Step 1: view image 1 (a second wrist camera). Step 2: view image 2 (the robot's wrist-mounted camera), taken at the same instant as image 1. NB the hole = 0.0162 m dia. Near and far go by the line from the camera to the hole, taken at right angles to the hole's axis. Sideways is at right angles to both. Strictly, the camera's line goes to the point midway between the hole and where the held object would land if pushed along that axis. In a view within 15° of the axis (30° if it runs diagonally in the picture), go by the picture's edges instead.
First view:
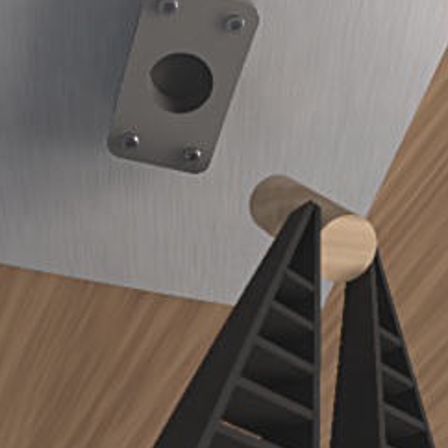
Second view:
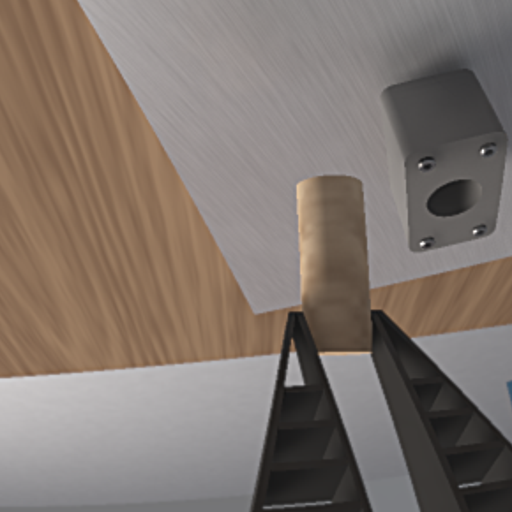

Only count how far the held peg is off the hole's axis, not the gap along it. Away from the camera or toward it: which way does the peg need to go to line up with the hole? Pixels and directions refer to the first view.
toward
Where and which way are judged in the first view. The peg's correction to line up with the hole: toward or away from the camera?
Toward
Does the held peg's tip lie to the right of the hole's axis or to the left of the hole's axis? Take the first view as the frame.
Right
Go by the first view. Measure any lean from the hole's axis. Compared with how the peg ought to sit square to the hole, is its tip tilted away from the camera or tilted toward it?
Away from the camera
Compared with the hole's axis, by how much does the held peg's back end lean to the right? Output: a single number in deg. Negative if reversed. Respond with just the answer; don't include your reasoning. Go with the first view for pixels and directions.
17
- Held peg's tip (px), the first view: x=276, y=202
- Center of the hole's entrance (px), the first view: x=180, y=83
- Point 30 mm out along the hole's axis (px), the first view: x=180, y=137
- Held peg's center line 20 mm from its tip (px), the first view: x=308, y=224
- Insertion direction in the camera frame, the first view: [-0.22, -0.58, 0.78]
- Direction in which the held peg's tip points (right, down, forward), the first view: [-0.48, -0.32, 0.82]
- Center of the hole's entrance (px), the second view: x=454, y=198
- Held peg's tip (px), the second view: x=329, y=185
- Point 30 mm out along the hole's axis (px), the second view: x=488, y=297
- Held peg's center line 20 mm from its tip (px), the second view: x=334, y=271
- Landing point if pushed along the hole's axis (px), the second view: x=325, y=170
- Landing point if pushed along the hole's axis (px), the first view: x=273, y=193
